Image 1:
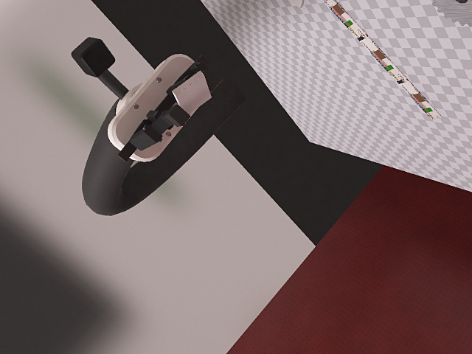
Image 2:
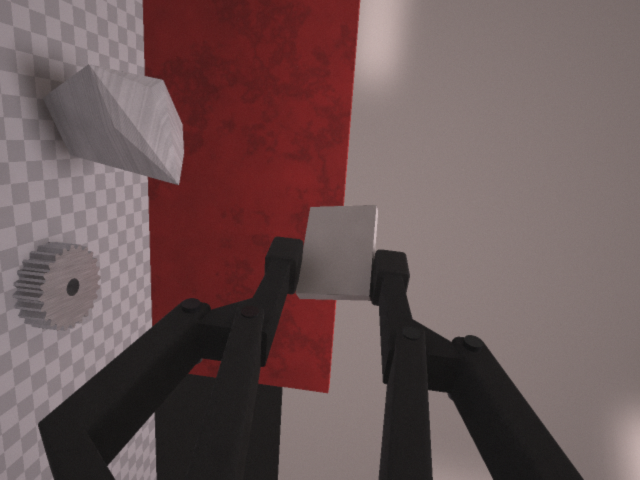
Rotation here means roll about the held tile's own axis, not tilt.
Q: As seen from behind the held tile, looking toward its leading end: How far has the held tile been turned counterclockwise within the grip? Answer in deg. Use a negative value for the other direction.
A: 15
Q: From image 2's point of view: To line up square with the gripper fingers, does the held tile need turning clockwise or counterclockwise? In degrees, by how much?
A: clockwise, 15 deg
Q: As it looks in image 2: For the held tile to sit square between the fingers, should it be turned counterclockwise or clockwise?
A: clockwise
